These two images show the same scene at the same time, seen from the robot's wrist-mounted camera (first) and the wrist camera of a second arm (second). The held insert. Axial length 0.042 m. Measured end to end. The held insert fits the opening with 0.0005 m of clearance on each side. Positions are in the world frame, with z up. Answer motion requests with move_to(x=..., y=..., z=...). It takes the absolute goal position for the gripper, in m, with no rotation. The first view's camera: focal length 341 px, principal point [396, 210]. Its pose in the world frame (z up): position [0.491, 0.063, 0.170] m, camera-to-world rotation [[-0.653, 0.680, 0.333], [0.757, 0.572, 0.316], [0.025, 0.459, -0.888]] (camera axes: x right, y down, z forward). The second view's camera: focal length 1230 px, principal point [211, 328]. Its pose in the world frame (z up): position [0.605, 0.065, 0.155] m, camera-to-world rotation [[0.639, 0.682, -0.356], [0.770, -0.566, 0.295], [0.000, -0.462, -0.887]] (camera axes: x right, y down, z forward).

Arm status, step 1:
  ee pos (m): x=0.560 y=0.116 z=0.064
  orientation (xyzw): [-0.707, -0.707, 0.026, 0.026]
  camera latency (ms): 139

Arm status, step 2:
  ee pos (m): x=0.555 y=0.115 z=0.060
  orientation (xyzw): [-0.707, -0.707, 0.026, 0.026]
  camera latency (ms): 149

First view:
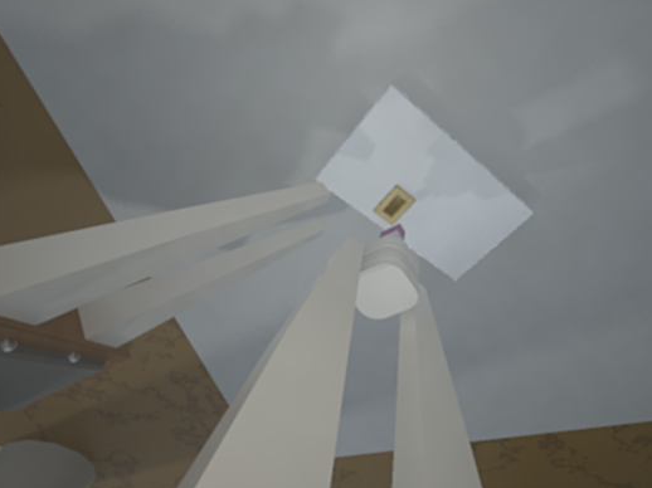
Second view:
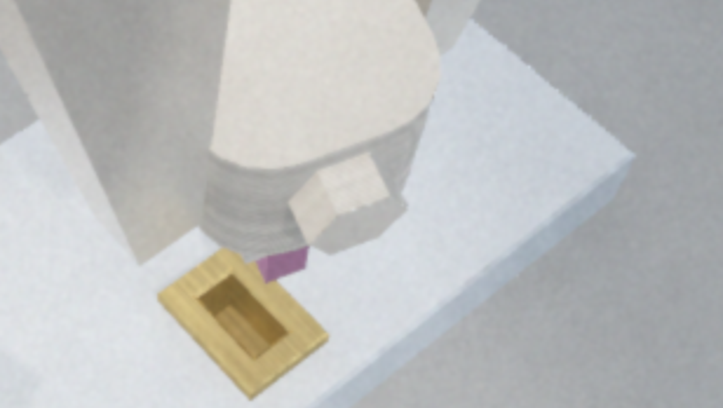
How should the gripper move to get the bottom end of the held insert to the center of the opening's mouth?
move_to(x=0.552, y=0.114, z=0.040)
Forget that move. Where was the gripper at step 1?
x=0.560 y=0.116 z=0.064
